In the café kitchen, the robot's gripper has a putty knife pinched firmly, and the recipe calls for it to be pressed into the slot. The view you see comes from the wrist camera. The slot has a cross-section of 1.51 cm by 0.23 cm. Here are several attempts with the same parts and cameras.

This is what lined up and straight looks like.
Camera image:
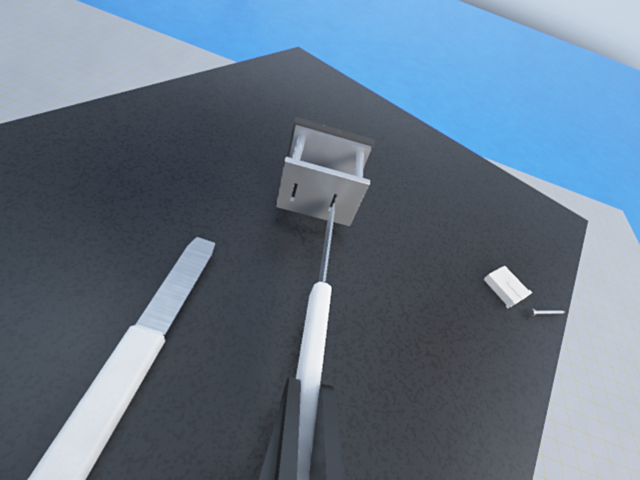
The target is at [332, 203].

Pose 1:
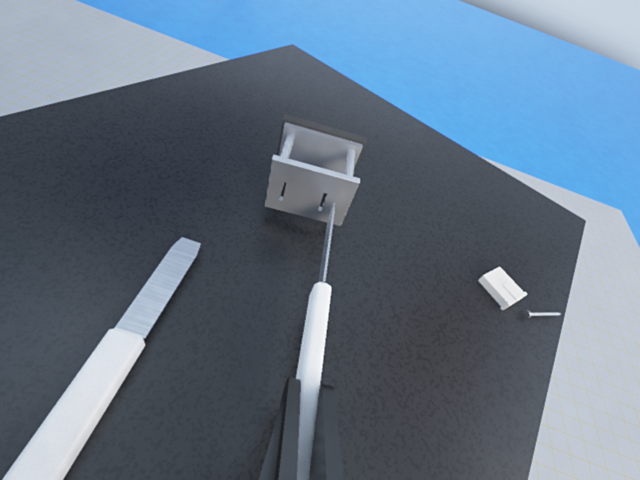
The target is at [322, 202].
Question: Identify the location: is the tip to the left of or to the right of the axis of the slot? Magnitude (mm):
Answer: Right, 6.2 mm

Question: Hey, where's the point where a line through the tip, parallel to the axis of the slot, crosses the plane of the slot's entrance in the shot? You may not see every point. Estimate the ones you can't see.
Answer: [332, 207]

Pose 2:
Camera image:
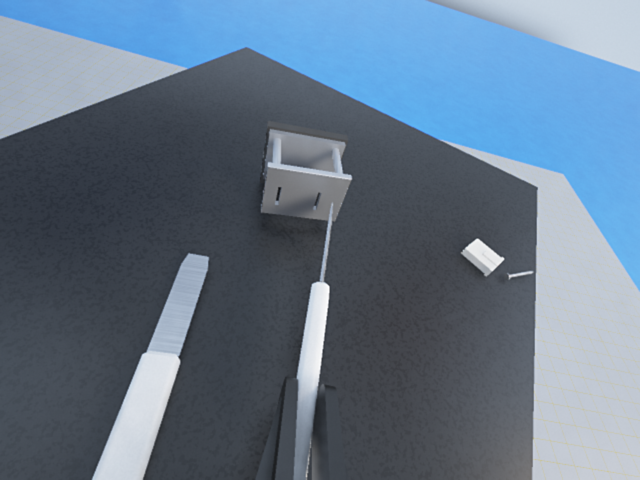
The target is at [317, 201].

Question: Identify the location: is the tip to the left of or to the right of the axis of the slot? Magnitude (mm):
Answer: Right, 8.7 mm

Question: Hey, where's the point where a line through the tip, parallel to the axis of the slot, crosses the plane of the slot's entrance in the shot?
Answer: [330, 196]

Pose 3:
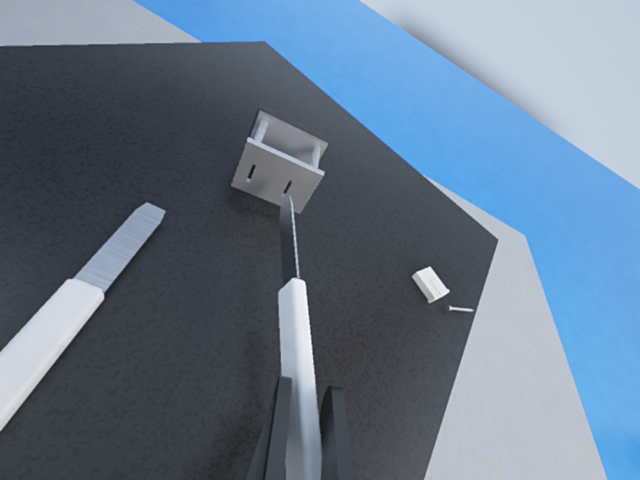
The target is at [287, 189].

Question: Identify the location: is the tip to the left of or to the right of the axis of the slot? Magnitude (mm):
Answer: Right, 0.7 mm

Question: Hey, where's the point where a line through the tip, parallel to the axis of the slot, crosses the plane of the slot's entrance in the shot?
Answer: [290, 180]

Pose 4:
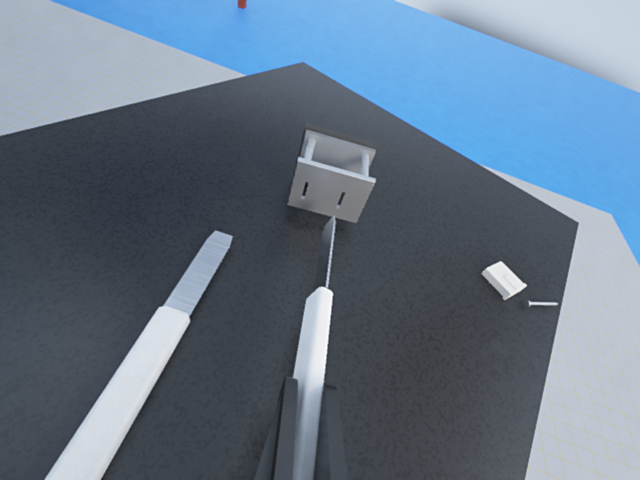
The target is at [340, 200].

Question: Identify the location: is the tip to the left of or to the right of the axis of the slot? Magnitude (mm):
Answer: Left, 5.5 mm

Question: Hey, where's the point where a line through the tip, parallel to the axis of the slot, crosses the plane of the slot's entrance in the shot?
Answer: [332, 200]
